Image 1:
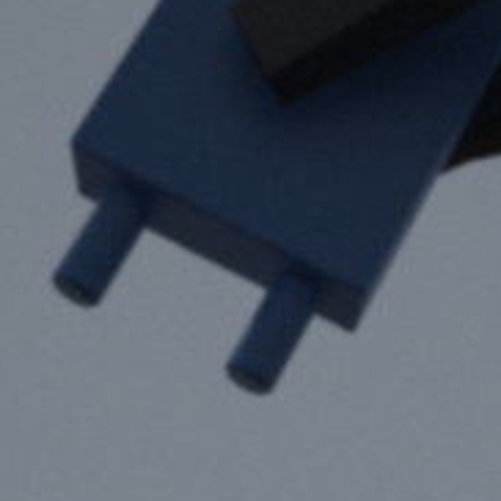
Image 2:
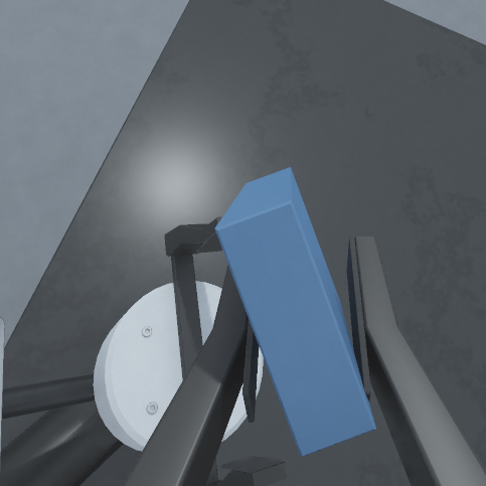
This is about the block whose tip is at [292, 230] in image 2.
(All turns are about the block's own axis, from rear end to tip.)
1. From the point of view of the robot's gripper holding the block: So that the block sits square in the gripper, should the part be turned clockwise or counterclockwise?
Clockwise
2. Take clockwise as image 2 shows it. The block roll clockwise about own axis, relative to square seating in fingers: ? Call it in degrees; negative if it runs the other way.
-19
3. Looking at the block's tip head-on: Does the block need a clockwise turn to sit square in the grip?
No
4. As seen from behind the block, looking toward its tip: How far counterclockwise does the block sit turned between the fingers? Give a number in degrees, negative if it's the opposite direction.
19
